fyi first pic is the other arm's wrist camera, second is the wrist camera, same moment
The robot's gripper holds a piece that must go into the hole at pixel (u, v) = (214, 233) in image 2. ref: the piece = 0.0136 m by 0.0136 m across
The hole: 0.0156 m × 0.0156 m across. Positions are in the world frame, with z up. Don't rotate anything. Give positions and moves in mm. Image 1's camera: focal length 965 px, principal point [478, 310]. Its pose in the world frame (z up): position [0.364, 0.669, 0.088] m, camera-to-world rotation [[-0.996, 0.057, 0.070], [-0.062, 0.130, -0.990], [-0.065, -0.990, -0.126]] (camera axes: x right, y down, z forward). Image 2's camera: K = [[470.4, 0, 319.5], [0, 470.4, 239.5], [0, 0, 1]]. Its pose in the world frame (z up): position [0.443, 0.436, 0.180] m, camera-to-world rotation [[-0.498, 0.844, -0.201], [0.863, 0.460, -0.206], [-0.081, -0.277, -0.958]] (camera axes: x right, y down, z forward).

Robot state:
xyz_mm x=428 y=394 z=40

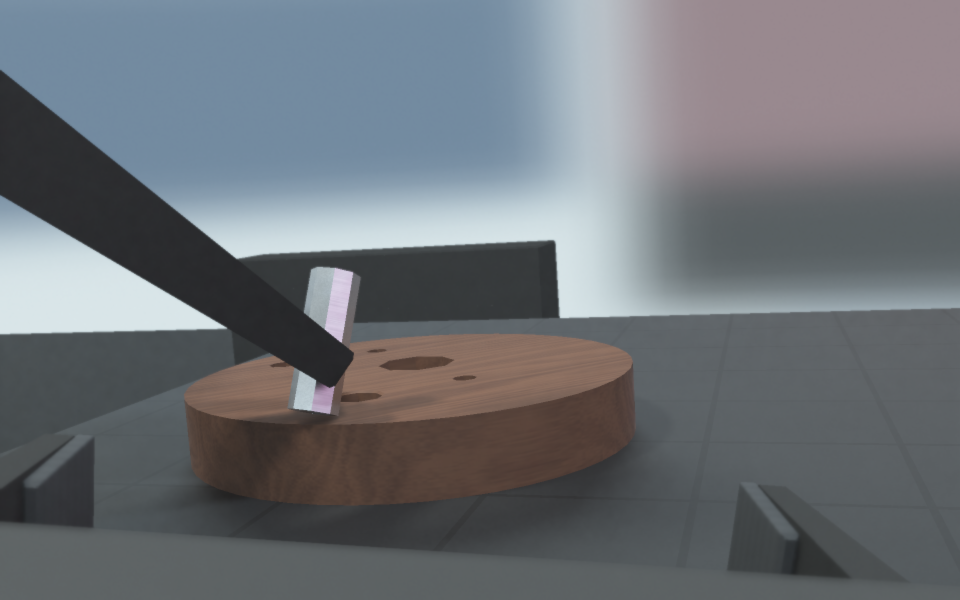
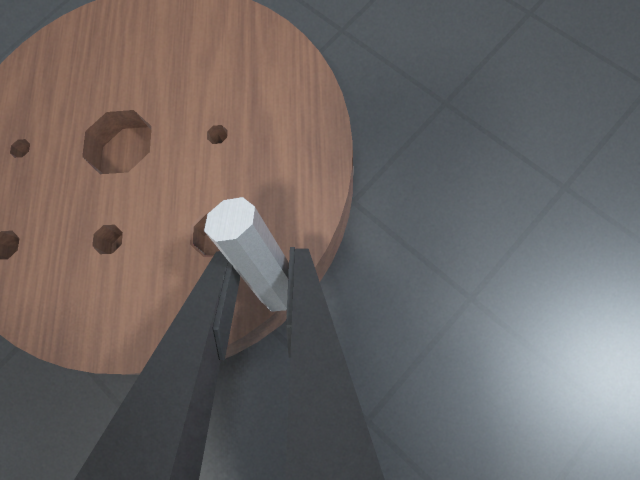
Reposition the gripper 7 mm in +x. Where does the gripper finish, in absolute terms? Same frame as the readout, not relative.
x=435 y=394 z=40
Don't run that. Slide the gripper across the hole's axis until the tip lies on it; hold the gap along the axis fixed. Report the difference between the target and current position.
x=-6 y=-33 z=0
